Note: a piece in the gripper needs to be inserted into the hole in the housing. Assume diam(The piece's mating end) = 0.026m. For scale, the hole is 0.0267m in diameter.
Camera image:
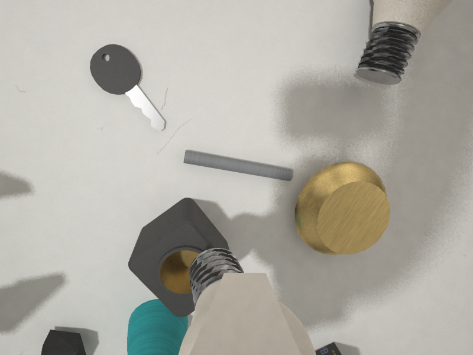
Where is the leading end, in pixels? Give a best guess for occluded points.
[213, 269]

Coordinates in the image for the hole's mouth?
[185, 272]

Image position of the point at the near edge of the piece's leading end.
[213, 248]

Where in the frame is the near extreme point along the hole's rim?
[183, 250]

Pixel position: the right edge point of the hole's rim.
[209, 270]

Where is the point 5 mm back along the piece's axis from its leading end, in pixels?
[216, 275]

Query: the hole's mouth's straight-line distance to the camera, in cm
16.7 cm

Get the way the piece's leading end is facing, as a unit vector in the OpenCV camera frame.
[-0.27, -0.29, 0.92]

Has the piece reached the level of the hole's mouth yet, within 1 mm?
No

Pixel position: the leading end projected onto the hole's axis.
[184, 287]

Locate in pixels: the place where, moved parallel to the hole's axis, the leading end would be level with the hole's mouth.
[212, 255]

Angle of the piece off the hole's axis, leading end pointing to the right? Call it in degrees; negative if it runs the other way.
-7

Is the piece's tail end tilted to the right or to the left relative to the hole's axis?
Right

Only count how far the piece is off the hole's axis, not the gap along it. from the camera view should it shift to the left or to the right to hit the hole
to the left

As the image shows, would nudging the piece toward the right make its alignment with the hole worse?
Yes

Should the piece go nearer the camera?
No

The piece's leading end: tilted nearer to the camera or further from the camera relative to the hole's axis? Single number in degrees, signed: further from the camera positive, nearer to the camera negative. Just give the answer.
-3
